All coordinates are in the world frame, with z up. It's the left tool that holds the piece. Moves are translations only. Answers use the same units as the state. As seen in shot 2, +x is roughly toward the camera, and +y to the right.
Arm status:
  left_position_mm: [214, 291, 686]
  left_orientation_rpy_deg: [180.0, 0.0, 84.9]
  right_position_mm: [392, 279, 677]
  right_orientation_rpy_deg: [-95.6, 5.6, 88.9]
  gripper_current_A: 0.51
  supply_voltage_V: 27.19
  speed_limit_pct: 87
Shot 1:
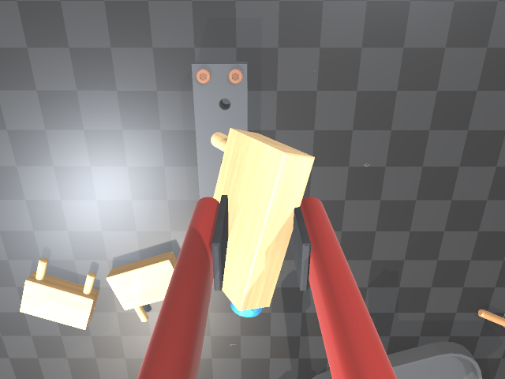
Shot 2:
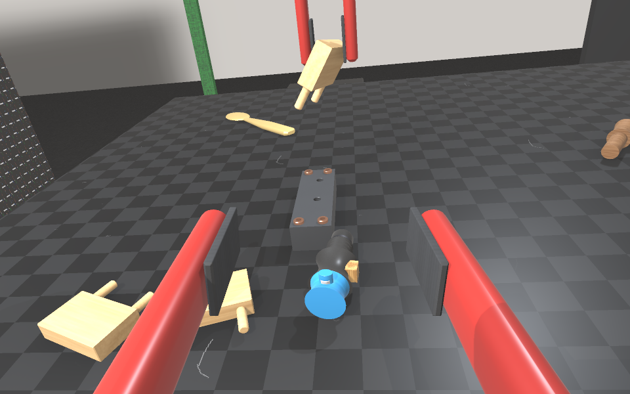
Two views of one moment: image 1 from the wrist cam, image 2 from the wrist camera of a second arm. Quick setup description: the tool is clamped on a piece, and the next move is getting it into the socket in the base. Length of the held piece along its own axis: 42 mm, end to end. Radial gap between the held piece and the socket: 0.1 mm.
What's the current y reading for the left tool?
291
